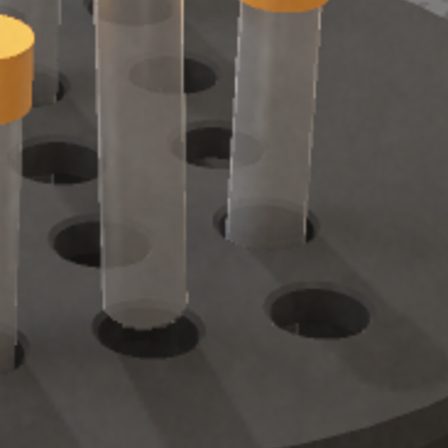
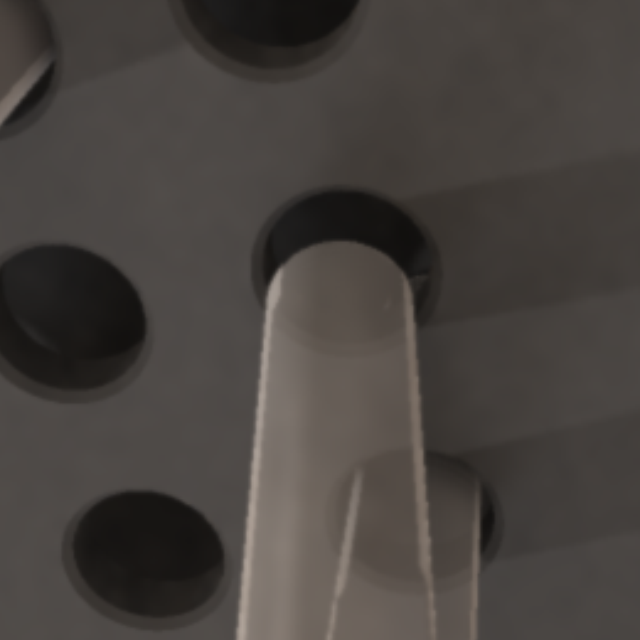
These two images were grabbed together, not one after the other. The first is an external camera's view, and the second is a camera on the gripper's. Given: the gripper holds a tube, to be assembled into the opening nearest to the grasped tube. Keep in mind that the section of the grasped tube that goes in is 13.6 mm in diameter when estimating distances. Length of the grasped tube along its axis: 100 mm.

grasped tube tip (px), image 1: (144, 307)
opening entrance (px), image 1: (148, 328)
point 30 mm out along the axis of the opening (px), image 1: (157, 165)
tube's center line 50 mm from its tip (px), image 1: (139, 44)
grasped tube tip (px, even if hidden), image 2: (340, 299)
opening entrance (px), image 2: (346, 273)
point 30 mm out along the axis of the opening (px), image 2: (308, 444)
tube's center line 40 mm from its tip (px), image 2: (337, 590)
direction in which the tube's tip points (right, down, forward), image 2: [0.00, -0.47, 0.88]
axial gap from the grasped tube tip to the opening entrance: 3.8 mm
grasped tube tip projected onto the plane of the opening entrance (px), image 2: (344, 280)
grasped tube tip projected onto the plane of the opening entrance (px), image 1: (143, 327)
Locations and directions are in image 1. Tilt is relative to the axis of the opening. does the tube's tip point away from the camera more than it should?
yes
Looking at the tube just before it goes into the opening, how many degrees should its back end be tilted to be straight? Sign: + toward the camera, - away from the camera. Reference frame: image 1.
-6°
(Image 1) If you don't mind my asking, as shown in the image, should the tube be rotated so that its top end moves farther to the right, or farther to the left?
Its top end should move 3° farther to the right.
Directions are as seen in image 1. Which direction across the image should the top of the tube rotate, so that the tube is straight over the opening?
Right
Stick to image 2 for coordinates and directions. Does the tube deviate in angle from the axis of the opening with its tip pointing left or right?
left
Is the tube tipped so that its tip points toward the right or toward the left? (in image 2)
Its tip points toward the left.
